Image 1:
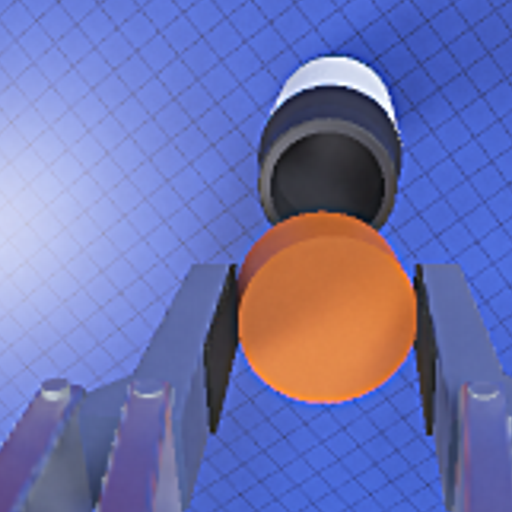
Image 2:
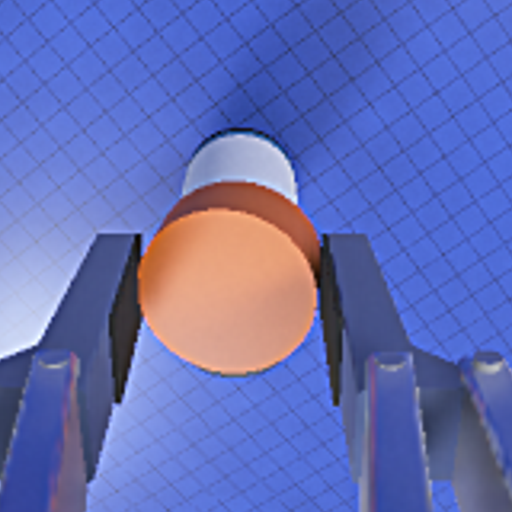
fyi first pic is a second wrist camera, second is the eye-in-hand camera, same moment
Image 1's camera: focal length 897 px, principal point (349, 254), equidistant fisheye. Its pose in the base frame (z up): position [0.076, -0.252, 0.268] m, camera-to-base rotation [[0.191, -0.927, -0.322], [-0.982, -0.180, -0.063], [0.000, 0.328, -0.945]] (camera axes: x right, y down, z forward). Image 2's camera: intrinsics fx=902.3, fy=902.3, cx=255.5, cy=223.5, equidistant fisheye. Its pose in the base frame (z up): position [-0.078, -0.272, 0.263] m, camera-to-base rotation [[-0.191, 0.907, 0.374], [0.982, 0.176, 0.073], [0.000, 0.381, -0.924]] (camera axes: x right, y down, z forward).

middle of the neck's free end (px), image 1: (327, 187)
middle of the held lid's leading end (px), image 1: (319, 291)
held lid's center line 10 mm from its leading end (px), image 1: (325, 309)
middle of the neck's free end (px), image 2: (233, 324)
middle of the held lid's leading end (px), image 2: (238, 259)
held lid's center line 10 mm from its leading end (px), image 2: (231, 279)
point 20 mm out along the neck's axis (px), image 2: (231, 368)
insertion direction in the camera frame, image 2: [0.00, -0.38, 0.92]
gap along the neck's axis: 9.2 mm
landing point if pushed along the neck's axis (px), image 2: (239, 242)
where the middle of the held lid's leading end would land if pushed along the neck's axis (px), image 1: (321, 277)

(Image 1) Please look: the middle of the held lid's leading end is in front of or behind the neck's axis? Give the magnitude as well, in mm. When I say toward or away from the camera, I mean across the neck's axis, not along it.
21.3 mm behind

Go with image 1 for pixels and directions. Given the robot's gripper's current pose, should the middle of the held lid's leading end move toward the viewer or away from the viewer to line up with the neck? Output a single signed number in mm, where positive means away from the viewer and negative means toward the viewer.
-21.3

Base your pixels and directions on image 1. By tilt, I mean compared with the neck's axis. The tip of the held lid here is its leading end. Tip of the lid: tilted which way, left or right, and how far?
8° to the left

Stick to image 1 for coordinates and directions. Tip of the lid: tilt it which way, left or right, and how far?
8° to the right
